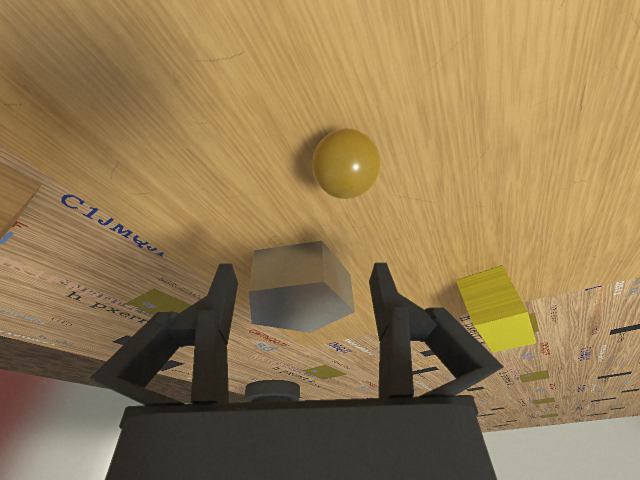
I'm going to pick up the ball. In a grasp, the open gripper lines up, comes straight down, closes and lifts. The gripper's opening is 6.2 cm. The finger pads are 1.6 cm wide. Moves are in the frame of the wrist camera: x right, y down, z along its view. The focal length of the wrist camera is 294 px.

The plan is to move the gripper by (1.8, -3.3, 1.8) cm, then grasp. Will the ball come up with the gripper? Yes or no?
No

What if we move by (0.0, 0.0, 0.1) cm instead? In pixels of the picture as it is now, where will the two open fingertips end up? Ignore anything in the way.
(235, 273) and (371, 272)

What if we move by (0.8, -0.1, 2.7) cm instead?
(263, 267) and (377, 266)

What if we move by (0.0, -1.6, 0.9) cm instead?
(240, 238) and (368, 237)

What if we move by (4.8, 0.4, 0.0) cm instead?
(342, 281) and (476, 280)

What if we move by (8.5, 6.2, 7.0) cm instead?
(388, 352) and (476, 349)

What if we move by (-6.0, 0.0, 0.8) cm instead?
(114, 272) and (245, 270)

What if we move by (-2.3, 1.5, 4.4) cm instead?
(217, 290) and (321, 288)

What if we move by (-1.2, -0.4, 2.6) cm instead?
(227, 260) and (341, 259)
